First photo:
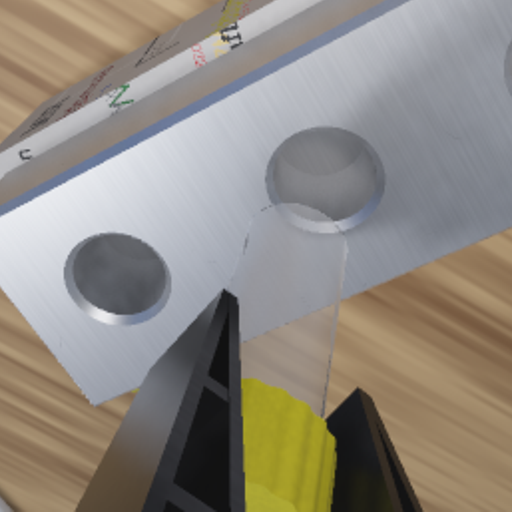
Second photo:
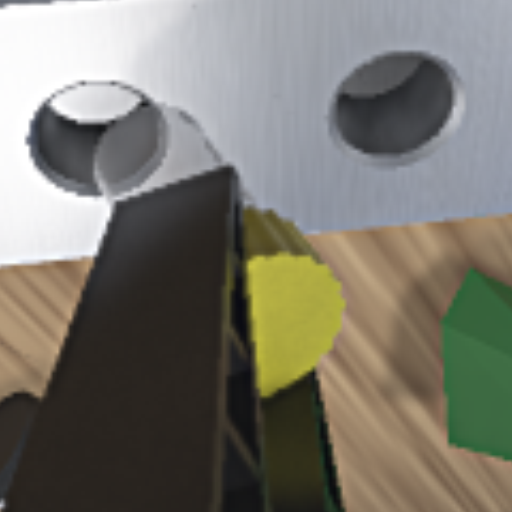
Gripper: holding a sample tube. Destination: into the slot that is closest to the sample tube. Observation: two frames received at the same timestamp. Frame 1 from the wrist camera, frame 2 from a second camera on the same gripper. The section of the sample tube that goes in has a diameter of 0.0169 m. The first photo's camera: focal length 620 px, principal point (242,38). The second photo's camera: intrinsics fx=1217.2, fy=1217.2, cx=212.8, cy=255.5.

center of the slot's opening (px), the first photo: (324,181)
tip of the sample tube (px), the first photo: (297,237)
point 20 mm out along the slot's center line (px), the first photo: (331,249)
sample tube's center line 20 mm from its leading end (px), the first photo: (272,341)
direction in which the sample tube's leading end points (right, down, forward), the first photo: [0.25, -0.46, 0.85]
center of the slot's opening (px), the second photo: (98,140)
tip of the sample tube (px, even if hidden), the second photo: (148,155)
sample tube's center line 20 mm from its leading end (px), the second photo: (195,226)
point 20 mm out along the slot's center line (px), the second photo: (103,223)
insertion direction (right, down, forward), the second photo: [-0.11, -0.64, 0.76]
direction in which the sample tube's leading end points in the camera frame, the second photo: [-0.35, -0.53, 0.77]
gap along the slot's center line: 8.8 mm
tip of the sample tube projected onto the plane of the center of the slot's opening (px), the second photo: (144,121)
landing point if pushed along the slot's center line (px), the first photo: (297,209)

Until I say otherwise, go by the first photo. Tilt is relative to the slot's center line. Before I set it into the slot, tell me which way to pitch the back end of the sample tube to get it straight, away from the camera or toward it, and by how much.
Toward the camera by 11°

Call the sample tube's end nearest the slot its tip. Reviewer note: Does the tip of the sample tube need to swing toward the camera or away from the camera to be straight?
The tip needs to swing 11° away from the camera.

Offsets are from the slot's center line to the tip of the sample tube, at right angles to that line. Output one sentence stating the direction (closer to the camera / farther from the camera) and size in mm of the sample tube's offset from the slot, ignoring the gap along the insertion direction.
The sample tube is 5.6 mm farther from the camera.

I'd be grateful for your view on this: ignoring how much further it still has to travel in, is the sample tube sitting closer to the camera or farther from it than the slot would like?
farther
